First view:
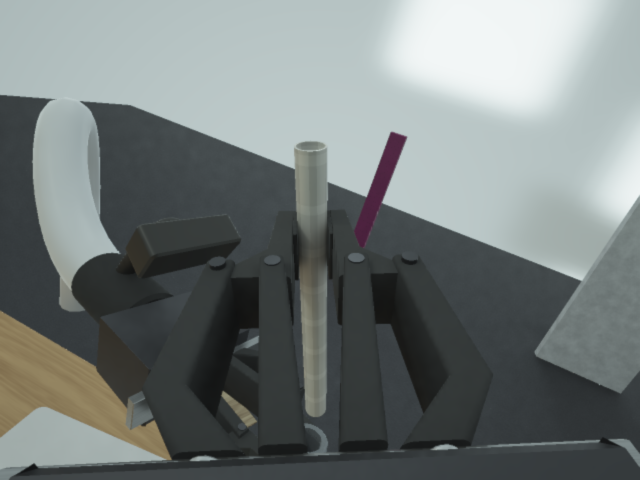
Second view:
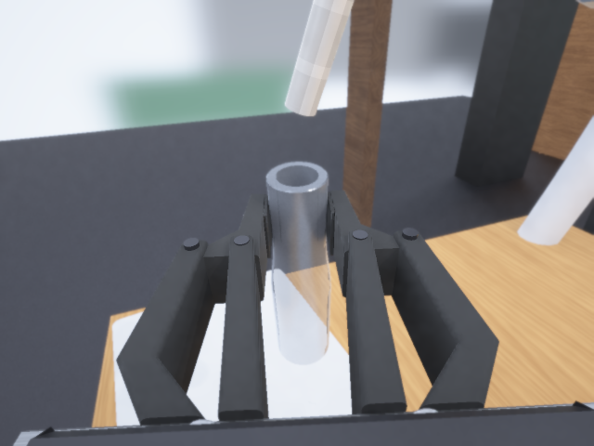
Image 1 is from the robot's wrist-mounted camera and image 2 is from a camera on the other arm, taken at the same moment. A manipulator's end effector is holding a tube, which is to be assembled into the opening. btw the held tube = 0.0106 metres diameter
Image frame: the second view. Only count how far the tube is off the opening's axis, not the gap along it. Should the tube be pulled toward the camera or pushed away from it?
pulled

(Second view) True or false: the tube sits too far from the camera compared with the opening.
True

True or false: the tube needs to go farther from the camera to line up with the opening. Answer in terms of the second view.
False

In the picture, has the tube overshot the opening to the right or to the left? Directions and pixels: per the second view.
It has overshot to the right.

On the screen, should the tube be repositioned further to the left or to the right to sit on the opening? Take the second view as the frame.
It should be repositioned further to the left.

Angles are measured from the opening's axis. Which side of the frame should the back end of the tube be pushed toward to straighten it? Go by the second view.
Left
